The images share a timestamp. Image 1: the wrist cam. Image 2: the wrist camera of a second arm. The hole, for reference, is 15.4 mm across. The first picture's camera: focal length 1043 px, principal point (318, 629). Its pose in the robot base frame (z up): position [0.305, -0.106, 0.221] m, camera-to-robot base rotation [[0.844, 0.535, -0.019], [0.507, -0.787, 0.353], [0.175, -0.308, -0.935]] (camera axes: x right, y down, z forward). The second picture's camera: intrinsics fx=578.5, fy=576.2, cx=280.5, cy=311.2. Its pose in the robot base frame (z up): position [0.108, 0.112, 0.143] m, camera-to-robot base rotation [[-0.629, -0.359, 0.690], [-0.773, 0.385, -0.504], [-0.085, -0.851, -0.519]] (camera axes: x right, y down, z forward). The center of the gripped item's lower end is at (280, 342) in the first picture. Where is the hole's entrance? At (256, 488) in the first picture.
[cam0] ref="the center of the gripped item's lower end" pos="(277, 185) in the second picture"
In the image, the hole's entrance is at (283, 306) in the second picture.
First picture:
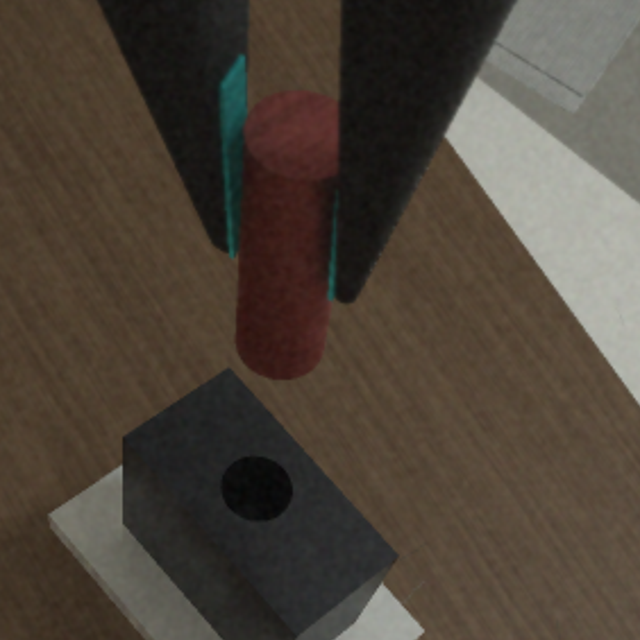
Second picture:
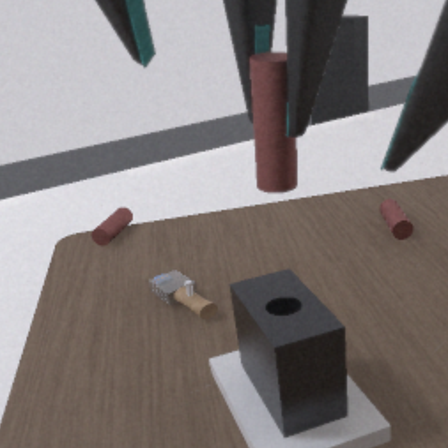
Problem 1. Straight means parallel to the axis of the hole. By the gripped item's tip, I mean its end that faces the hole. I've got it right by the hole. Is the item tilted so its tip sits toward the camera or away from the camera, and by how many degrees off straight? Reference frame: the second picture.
Tip away from the camera, 4°
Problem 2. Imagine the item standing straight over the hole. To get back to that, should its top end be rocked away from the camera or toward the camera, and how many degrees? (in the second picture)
Away from the camera, 4 degrees.
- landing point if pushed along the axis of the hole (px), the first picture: (245, 481)
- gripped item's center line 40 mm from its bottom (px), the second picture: (273, 68)
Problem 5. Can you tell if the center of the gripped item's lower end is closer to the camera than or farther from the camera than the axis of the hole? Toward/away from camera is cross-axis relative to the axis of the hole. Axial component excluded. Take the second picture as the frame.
closer
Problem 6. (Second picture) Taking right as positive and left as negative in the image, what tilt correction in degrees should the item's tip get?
3°
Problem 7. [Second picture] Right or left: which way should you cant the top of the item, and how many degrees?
Left, 3 degrees
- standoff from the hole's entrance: 5.27 cm
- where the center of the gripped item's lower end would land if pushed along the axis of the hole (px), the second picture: (288, 308)
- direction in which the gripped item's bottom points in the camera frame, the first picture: [-0.10, 0.35, 0.93]
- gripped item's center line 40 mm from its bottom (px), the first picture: (300, 156)
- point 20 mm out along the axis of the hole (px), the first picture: (269, 444)
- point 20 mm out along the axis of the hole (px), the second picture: (279, 263)
